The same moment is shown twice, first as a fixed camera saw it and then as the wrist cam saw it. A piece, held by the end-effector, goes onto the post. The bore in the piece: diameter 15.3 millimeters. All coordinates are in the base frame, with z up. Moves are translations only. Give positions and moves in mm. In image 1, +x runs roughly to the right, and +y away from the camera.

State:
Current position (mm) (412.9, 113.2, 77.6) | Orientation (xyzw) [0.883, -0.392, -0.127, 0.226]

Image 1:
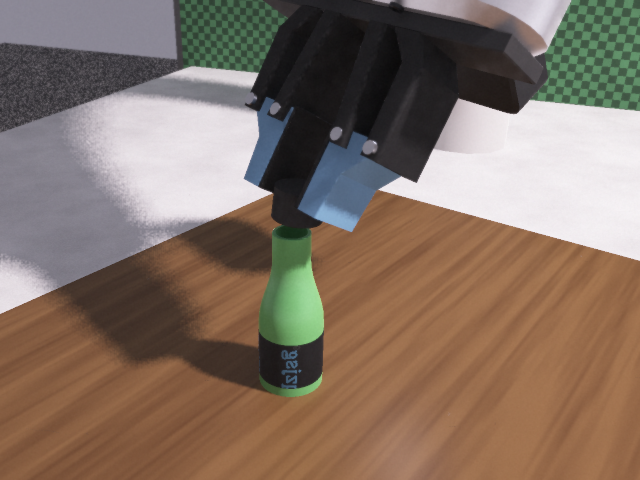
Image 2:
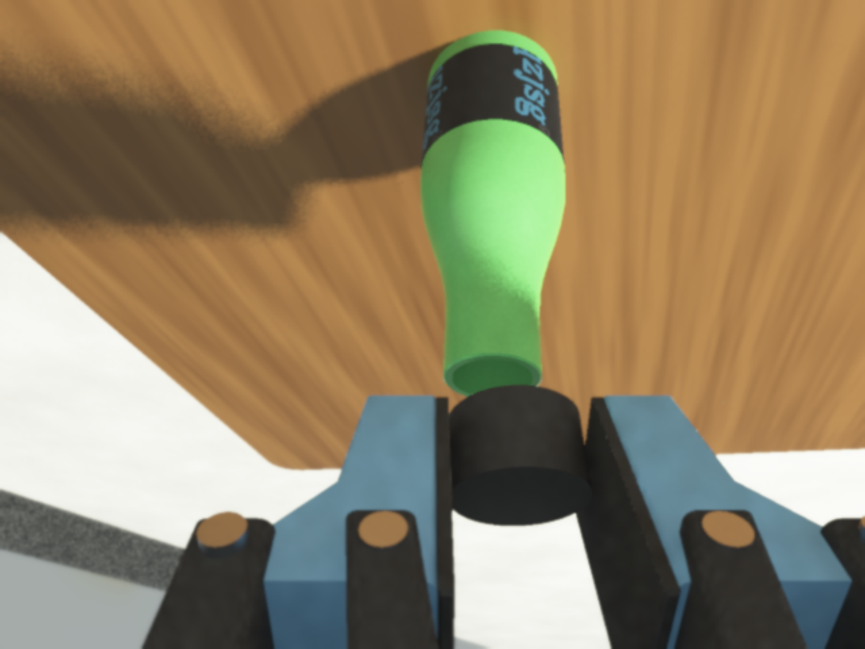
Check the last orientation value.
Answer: [0.883, -0.392, -0.127, 0.226]
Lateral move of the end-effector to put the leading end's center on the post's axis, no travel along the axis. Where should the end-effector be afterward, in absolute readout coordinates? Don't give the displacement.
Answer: (411.0, 115.5, 77.6)
